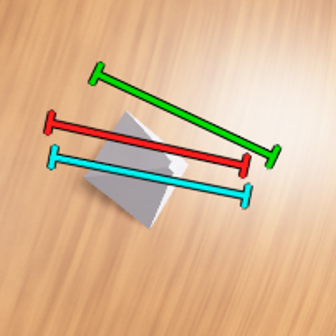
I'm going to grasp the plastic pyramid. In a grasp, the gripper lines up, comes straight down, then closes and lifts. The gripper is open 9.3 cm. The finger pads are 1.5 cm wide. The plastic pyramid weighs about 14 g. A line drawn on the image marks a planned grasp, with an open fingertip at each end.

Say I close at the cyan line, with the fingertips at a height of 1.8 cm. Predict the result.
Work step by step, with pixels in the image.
Open fingertips: (53, 157) and (246, 196)
Way in: clear.
The fingers overlap it by 1.1 cm from their tips.
They meet a corner or a slope.
That's too steep for friction to hold.
Answer: It slips out of the fingers as they lift.
